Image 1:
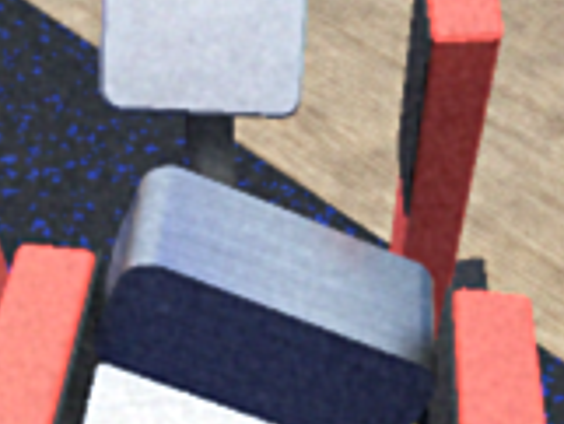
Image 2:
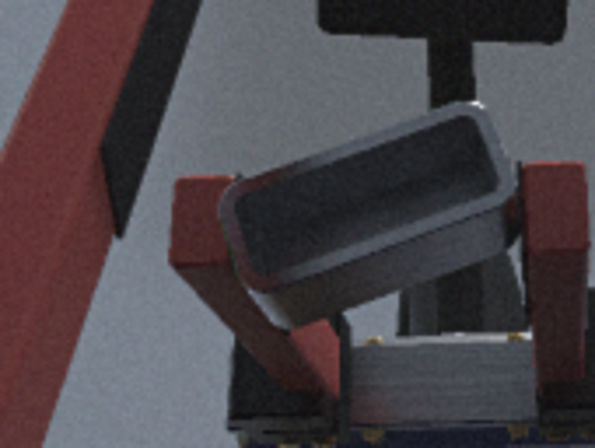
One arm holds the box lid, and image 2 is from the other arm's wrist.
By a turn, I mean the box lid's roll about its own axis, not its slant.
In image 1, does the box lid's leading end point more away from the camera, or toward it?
away
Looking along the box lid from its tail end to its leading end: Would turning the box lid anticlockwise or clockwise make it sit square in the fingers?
anticlockwise
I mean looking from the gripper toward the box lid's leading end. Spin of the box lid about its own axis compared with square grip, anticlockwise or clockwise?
clockwise
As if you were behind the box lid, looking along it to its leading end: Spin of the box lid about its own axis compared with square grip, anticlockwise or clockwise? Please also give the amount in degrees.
clockwise, 19°
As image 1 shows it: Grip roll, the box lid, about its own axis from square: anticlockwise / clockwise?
clockwise
